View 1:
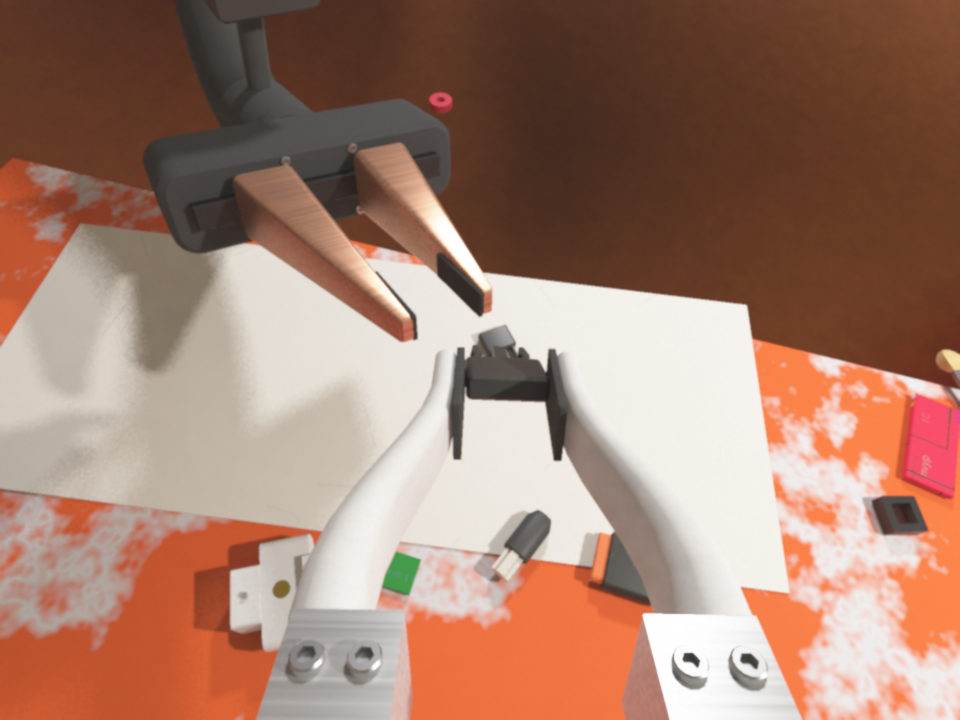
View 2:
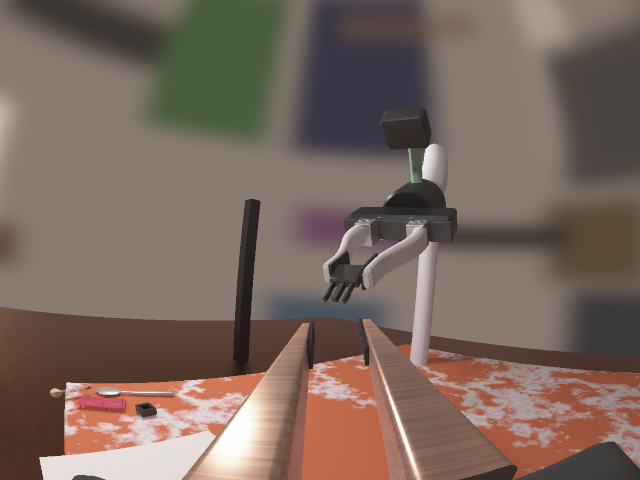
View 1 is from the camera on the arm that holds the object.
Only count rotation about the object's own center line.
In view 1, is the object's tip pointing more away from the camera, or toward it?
away

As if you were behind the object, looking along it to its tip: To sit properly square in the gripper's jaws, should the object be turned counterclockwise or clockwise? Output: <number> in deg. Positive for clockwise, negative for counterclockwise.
-3

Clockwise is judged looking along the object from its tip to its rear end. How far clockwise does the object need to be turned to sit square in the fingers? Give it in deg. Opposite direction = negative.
+3

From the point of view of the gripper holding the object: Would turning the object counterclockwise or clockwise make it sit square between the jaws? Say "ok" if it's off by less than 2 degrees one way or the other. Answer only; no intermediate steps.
counterclockwise

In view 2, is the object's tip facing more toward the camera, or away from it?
toward
